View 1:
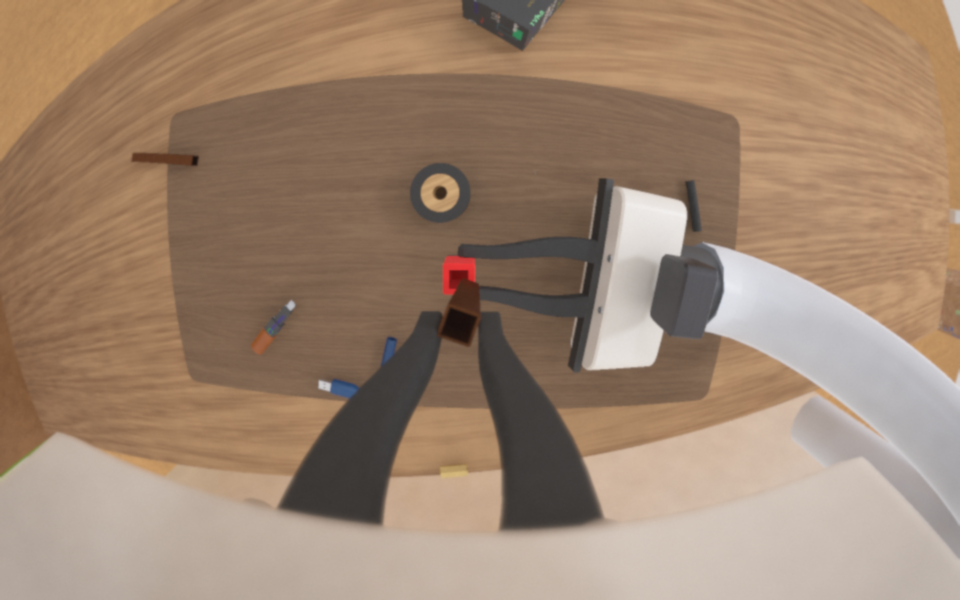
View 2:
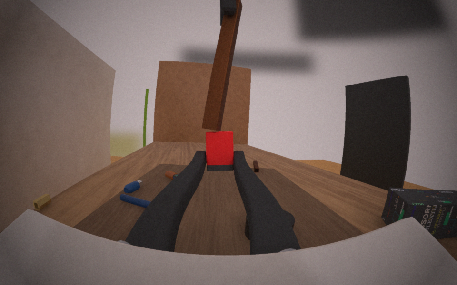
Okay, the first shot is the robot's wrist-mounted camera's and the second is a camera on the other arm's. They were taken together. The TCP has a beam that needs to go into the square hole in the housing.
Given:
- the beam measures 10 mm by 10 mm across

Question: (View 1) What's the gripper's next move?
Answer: Swing the beam's tail end 10 degrees to the far side, pivoting on its tip. Roll it 19 degrees counterclockwise, as seen from its tail end. Move the beam 5.6 mm left and 4.3 mm to the near side. Then guide it straight in.
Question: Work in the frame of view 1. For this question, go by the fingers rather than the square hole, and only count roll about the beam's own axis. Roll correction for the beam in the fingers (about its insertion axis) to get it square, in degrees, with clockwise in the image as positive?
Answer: -19°
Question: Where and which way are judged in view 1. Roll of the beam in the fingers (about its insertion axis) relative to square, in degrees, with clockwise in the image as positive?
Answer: 19°
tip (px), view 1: (467, 289)
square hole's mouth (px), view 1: (458, 279)
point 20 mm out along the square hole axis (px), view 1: (456, 289)
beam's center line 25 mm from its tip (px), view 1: (466, 294)
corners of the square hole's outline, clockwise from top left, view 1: (448, 269), (468, 269), (468, 289), (448, 288)
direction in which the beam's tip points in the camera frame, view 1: [0.00, -0.13, 0.99]
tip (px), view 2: (211, 129)
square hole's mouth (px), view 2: (218, 131)
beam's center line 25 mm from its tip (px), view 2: (217, 91)
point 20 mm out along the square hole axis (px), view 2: (218, 101)
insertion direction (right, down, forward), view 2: [0.02, 1.00, 0.08]
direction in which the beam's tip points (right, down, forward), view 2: [-0.16, 0.98, 0.06]
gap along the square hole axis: 1.3 mm
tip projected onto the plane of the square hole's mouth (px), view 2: (211, 131)
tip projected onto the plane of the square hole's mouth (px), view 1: (467, 288)
